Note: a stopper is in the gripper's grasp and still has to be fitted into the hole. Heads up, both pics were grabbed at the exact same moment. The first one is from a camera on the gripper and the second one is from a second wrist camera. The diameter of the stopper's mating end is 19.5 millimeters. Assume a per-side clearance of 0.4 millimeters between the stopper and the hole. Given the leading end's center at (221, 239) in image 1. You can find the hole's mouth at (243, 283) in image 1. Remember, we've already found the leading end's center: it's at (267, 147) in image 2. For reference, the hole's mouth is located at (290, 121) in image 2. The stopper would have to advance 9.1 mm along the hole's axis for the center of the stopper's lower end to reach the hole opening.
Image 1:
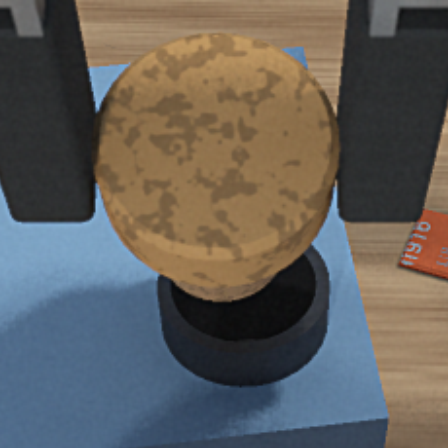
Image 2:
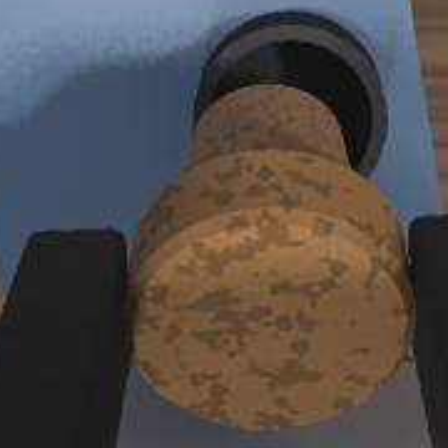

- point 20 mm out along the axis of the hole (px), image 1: (239, 177)
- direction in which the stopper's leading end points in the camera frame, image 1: [0.00, 0.21, 0.98]
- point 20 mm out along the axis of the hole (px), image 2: (291, 182)
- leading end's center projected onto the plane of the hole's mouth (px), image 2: (268, 122)
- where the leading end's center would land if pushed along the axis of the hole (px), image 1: (224, 284)
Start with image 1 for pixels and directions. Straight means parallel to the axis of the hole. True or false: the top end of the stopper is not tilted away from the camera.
True
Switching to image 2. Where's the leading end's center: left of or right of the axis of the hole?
left
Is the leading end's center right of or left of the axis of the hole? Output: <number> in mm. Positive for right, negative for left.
-3
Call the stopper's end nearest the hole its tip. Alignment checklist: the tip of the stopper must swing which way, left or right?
right
